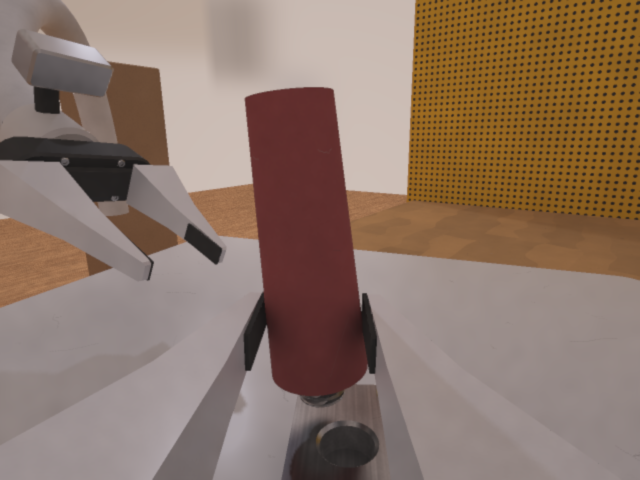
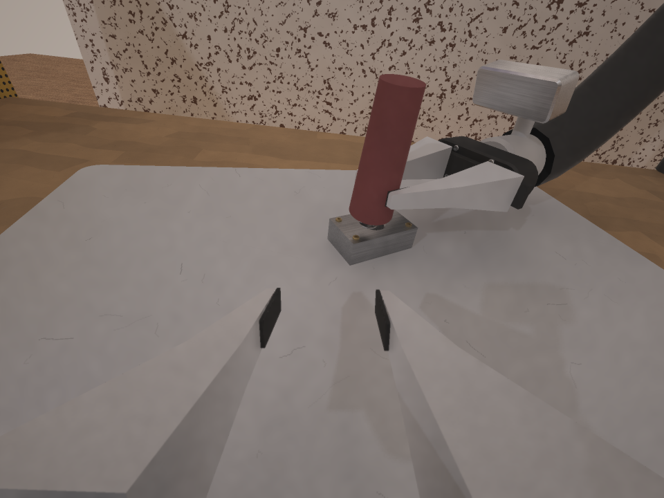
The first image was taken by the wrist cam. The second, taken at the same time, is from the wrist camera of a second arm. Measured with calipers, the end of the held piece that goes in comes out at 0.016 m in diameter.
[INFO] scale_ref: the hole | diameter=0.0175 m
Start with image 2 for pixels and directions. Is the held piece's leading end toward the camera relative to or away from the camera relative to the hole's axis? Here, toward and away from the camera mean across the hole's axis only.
Toward
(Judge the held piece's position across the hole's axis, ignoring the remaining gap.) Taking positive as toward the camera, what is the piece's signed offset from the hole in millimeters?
+14 mm
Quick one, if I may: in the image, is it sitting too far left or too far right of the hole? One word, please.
left
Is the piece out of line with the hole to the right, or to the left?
left
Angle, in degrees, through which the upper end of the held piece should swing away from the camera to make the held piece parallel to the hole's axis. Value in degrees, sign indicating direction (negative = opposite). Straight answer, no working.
+4.7
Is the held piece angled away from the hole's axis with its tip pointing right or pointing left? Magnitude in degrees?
Left, 2.4°
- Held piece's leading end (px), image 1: [322, 393]
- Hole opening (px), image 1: [347, 442]
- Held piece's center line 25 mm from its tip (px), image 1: [315, 326]
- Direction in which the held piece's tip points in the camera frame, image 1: [0.10, 0.97, 0.23]
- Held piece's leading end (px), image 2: [367, 222]
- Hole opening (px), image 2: [373, 223]
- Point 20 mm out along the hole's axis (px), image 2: [378, 201]
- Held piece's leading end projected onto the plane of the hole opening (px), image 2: [366, 231]
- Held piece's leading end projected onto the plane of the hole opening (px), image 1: [322, 414]
